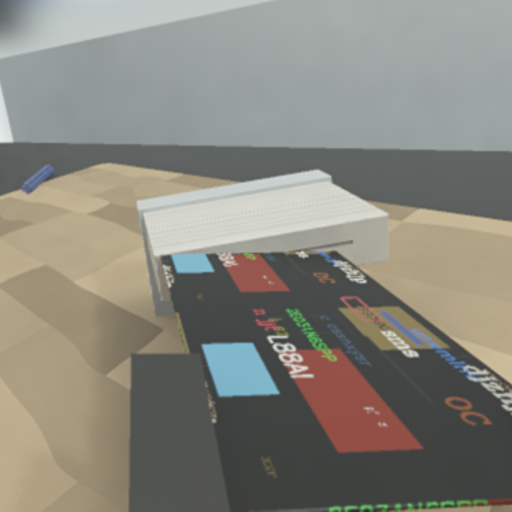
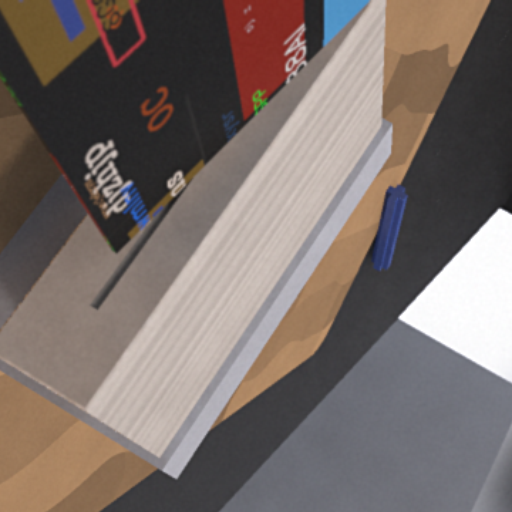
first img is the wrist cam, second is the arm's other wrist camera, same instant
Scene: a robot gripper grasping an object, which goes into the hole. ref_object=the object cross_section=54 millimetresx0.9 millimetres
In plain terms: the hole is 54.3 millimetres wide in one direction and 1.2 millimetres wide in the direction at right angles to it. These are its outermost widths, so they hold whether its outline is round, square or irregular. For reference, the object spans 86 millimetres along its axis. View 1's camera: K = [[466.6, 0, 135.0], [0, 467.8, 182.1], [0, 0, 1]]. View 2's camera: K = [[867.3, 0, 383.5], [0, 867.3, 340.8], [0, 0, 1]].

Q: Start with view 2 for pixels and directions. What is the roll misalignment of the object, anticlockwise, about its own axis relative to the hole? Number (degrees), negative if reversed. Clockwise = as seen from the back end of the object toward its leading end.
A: -9
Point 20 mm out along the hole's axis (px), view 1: x=293, y=287
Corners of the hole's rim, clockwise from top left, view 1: x=185, y=269, x=349, y=240, x=349, y=244, x=185, y=273
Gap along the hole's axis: 2 mm
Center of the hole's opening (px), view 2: x=211, y=145
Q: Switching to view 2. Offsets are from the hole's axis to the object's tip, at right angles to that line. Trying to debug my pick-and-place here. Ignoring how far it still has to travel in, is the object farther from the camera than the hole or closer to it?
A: Farther
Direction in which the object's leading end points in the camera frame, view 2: [-0.07, 0.26, 0.96]
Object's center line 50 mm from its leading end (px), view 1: x=320, y=345
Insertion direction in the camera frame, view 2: [-0.02, 0.27, 0.96]
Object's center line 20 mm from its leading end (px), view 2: x=243, y=19
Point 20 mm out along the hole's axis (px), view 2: x=182, y=59
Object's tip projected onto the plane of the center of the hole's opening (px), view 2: x=258, y=119
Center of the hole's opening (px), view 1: x=267, y=256
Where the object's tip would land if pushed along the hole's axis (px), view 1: x=246, y=250
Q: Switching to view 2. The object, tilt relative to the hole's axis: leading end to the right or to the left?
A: Left
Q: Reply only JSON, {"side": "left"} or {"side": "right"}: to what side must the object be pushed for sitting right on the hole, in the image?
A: {"side": "left"}
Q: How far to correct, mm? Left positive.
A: 7 mm
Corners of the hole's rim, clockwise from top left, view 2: x=309, y=3, x=316, y=7, x=102, y=303, x=94, y=298
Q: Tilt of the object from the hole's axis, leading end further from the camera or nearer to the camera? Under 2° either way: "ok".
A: ok
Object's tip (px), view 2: x=256, y=110
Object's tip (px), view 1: x=248, y=253
